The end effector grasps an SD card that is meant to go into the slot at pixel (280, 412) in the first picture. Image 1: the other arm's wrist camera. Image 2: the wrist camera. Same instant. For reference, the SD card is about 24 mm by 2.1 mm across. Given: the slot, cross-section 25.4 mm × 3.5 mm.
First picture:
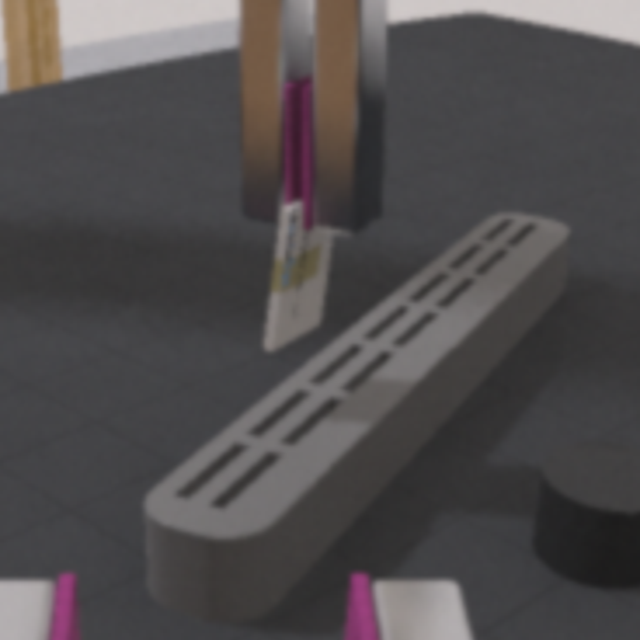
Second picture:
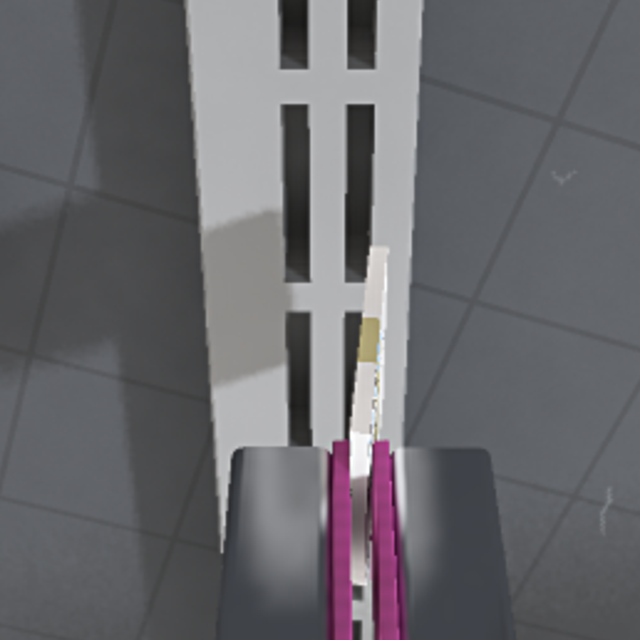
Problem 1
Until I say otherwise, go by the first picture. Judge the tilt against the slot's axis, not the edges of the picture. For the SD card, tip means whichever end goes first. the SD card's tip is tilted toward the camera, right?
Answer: yes
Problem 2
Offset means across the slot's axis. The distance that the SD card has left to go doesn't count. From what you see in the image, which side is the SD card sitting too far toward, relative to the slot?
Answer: The right
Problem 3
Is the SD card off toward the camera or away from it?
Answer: away
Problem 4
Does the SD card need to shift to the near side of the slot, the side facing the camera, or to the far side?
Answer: near
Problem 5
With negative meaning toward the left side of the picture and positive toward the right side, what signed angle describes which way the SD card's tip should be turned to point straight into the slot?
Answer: +7°
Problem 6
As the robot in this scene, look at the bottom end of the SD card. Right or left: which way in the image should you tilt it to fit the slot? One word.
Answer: right
